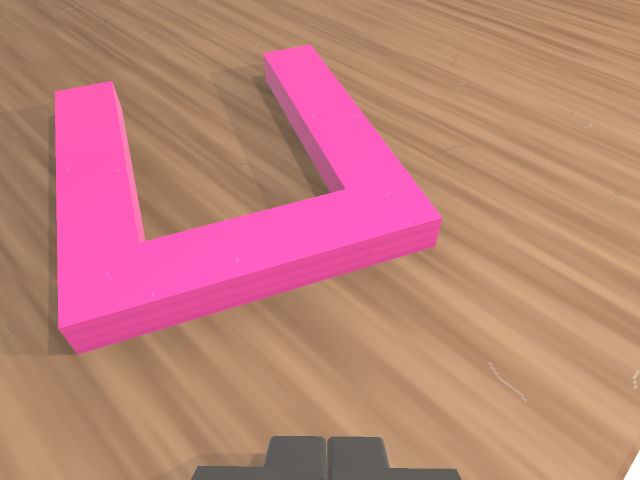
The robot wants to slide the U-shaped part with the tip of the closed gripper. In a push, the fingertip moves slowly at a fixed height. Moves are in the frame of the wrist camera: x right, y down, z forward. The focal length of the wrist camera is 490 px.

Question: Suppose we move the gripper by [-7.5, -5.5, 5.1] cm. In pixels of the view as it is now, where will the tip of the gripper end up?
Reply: [102, 224]

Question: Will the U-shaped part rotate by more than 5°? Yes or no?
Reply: Yes

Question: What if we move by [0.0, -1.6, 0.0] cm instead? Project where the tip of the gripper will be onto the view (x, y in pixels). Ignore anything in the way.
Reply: [326, 388]
